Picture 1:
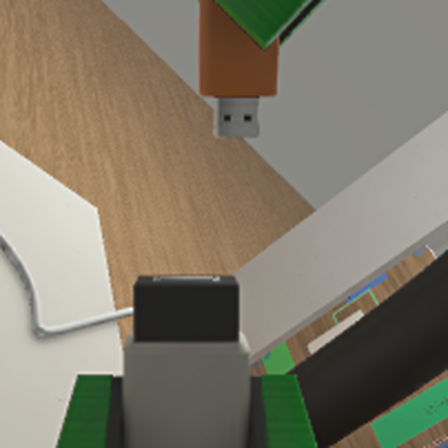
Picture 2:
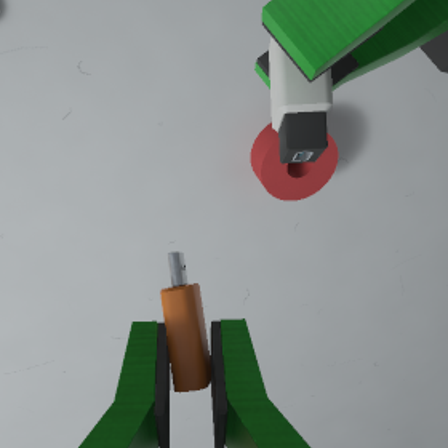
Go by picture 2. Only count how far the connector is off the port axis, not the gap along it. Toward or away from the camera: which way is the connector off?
Toward the camera
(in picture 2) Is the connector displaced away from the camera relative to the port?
No
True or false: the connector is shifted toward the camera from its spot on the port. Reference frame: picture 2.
True
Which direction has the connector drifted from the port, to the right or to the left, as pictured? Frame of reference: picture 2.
It has drifted to the left.
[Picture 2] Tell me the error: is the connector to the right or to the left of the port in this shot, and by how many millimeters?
To the left, 28.3 millimeters
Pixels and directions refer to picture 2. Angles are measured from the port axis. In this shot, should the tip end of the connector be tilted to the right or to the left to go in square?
It should be tilted to the right.
